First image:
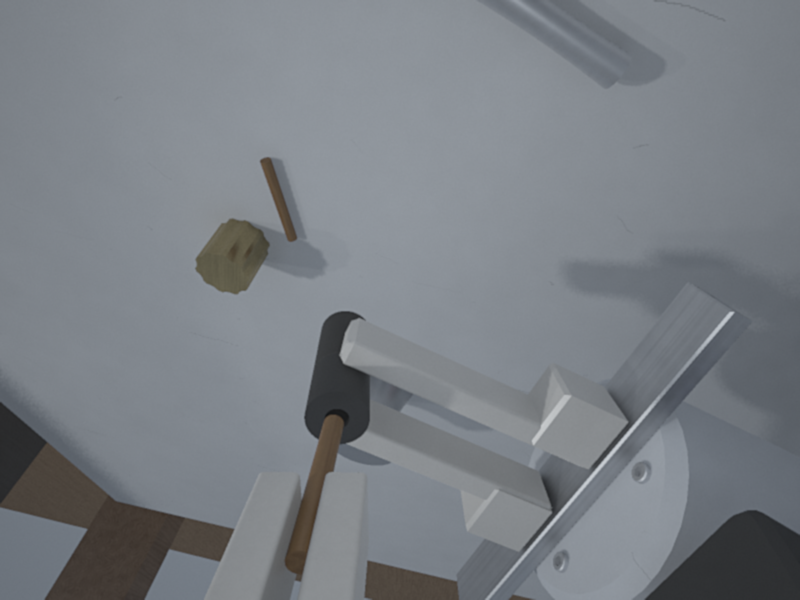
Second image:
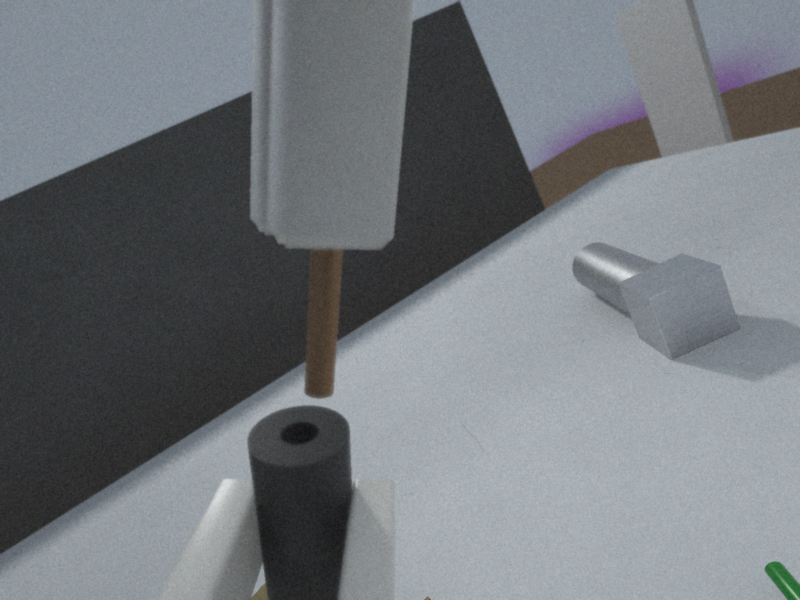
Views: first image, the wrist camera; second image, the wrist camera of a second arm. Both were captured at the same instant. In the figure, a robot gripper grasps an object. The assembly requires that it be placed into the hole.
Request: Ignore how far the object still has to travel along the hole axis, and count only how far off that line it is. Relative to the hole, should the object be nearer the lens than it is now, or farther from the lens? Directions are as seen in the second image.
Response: Nearer
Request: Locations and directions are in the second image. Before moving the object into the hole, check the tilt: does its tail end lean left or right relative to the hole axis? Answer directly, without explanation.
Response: right
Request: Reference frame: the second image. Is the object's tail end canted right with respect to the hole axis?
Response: yes
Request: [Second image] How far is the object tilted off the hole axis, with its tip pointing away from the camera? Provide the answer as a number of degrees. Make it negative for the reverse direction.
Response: -5
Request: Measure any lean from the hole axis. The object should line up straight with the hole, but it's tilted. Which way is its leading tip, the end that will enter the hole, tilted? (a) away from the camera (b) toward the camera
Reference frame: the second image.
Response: b
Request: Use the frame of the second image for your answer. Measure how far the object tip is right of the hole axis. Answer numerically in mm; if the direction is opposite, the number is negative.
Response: +3.2
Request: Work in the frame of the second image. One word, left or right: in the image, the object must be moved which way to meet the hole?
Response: left
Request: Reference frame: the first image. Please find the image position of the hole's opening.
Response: [337, 418]
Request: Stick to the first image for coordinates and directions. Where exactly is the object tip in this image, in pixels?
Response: [333, 423]
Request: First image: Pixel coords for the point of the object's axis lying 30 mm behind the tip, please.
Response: [307, 531]
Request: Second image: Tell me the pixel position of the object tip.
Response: [319, 391]
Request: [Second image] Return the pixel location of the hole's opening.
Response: [299, 432]
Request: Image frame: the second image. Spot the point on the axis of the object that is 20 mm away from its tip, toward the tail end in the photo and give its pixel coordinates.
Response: [326, 255]
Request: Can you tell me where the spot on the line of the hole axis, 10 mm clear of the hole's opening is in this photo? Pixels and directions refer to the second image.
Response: [294, 372]
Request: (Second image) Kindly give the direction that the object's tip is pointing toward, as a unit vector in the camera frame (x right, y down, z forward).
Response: [-0.09, 0.97, 0.25]
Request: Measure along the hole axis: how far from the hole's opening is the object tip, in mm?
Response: 5.9 mm
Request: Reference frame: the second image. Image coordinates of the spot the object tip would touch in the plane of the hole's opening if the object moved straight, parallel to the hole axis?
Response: [321, 426]
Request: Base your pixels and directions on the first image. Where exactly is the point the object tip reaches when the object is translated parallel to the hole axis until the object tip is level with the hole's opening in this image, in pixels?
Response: [335, 406]
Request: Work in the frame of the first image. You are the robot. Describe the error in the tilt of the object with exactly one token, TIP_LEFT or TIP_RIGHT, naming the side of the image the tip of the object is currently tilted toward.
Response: TIP_RIGHT
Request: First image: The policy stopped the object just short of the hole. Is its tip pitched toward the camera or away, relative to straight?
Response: Its tip is pitched away from the camera.
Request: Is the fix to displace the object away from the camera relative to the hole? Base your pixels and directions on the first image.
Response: Yes
